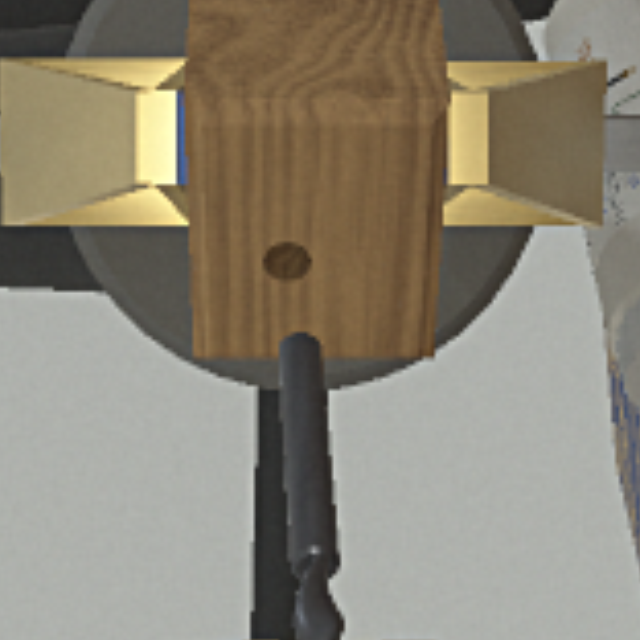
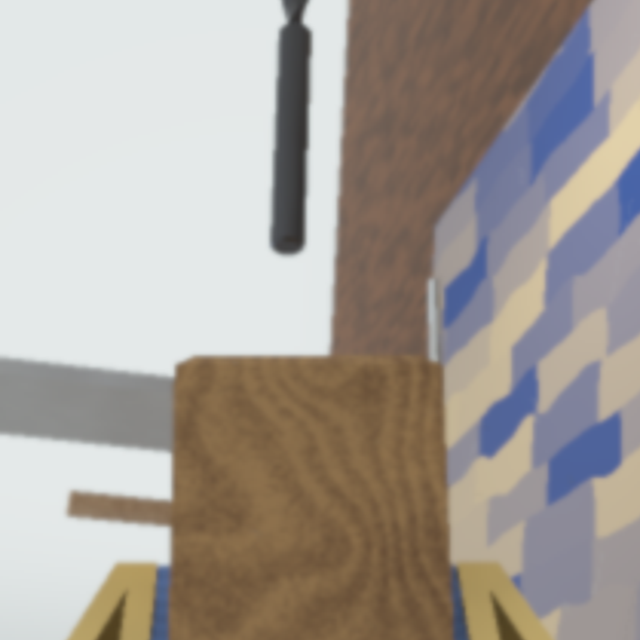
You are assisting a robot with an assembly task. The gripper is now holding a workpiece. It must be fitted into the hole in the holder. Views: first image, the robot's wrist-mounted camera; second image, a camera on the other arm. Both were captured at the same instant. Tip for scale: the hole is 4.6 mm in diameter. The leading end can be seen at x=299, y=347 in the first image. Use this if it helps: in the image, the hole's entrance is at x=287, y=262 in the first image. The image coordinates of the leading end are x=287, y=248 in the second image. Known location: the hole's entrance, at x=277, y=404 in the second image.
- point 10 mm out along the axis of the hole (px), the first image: x=287, y=325
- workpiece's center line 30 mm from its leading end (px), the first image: x=317, y=585
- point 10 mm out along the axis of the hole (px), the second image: x=277, y=314
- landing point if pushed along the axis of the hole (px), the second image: x=287, y=426
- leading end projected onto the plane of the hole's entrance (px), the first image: x=298, y=213
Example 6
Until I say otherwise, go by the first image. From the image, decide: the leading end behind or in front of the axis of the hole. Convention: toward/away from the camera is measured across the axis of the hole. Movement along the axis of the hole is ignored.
in front
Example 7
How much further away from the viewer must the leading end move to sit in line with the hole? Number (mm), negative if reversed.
+6
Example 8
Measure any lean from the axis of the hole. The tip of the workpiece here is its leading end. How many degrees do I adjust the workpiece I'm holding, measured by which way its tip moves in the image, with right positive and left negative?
2°
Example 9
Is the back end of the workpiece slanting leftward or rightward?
It slants rightward.
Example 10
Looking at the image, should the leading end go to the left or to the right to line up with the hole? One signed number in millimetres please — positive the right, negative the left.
-1
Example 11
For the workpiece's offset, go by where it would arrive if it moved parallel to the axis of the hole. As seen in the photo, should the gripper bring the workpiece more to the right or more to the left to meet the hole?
It should bring it more to the left.
